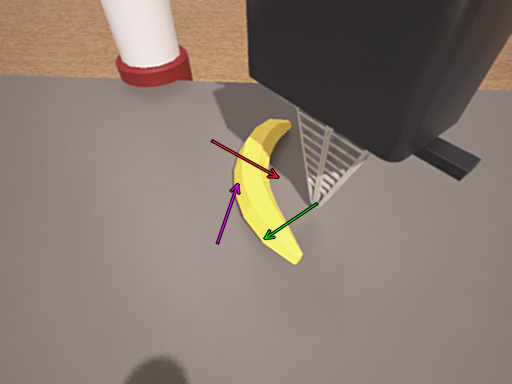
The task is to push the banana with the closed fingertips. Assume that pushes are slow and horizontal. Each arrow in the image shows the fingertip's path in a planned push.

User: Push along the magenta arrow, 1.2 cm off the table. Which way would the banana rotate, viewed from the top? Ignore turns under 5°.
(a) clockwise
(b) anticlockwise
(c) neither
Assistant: c

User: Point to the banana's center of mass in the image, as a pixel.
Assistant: (260, 171)
